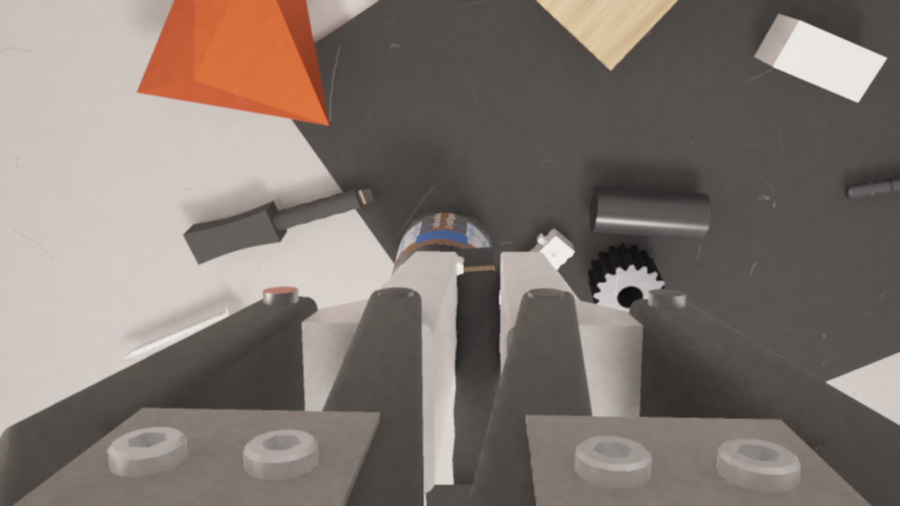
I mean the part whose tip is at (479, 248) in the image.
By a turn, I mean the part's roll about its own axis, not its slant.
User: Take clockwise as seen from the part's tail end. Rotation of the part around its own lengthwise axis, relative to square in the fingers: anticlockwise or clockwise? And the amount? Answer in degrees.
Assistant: Anticlockwise, 12 degrees
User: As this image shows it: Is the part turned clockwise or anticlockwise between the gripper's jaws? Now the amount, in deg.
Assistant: Anticlockwise, 12 degrees
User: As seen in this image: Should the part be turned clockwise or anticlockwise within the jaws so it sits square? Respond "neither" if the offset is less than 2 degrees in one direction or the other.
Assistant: Clockwise
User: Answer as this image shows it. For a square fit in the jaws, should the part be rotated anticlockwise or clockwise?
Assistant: Clockwise
